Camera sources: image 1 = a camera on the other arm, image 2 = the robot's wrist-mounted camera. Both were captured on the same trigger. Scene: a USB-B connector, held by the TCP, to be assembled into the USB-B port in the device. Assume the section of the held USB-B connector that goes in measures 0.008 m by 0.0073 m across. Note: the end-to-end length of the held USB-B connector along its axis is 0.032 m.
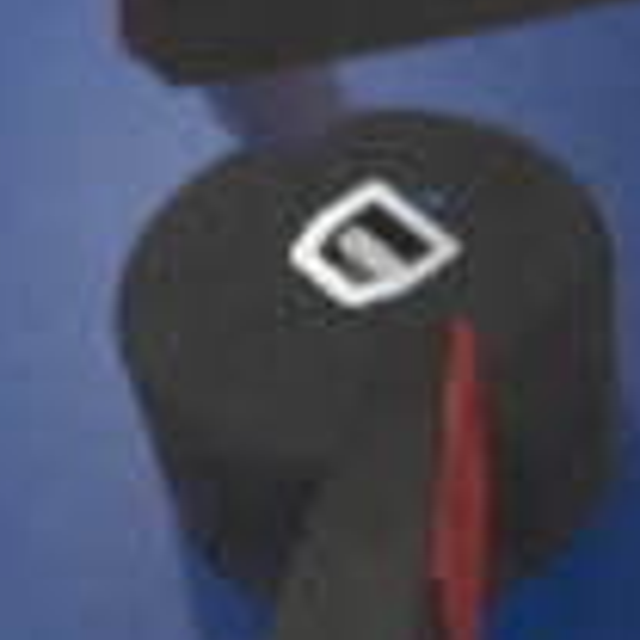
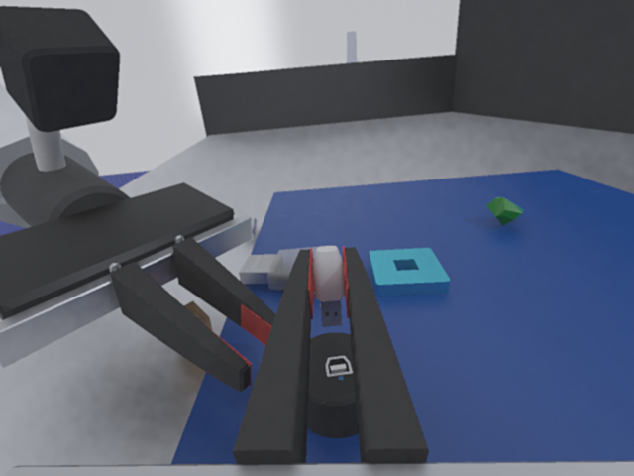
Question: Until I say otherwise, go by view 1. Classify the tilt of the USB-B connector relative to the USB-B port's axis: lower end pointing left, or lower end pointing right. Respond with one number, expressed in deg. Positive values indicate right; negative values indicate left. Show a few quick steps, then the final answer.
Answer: Lower end at [279, 114]
10 mm back along its center line: [234, 14]
If it were straight, that would be at [255, 4]
The difference has a component of 22.5 px left
At about 15.08 px/mm, that's 22.5 / 15.08 = 1.5 mm
Its upper end leans asin(1.5 / 10) = 9° that way, so its lower end points right
Answer: 9
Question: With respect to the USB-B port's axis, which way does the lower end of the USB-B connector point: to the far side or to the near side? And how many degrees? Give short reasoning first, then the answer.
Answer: Lower end at [279, 114]
10 mm back along its center line: [234, 14]
If it were straight, that would be at [255, 4]
The difference has a component of 4.8 px to the near side
At about 9.34 px/mm, that's 4.8 / 9.34 = 0.5 mm
Its upper end leans asin(0.5 / 10) = 3° that way, so its lower end points to the far side
Answer: far side, 3 degrees
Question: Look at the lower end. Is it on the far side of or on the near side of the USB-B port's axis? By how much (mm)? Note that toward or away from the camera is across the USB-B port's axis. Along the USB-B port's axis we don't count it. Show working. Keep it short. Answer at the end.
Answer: View 1: lower end at [279, 114], USB-B port at [370, 246]
View 2: lower end at [331, 322], USB-B port at [338, 365]
Let g be the gap along the axis, d the offset away from view 1's camera, and s the offset to the right in view 1
s ≈ -4.6 mm
In view 1 it looks 10.4 mm out along the axis: 0.7 g + 0.71 d + 0.02 s = 10.4
In view 2 it looks 16.9 mm out along the axis: 0.68 g - 0.3 d - 0.67 s = 16.9
Solving: g = 18.7 mm, d = -3.7 mm
Answer: near side, 3.7 mm
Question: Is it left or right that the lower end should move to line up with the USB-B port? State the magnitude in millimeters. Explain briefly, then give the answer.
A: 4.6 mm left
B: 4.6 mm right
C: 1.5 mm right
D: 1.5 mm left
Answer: Lower end at [279, 114], USB-B port at [370, 246]
Gap along the axis ≈ 18.6 mm
Pushed straight in, it lands at [318, 291]
Its miss has a component of 59.6 px left
Scale that way ≈ 12.83 px/mm
Offset = 59.6 / 12.83 = 4.6 mm
Answer: B
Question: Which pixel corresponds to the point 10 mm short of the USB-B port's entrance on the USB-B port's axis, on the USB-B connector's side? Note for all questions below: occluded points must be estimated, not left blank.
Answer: [353, 155]
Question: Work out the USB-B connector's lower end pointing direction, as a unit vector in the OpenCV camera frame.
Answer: [0.20, 0.61, 0.77]
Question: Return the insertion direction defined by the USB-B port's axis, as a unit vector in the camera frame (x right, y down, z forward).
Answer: [0.07, 0.68, 0.73]
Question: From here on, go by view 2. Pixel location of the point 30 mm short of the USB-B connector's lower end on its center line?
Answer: [327, 253]
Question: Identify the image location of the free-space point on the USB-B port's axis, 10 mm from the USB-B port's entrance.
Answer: [336, 347]
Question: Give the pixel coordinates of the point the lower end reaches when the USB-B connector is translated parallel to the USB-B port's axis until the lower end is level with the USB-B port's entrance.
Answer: [334, 355]
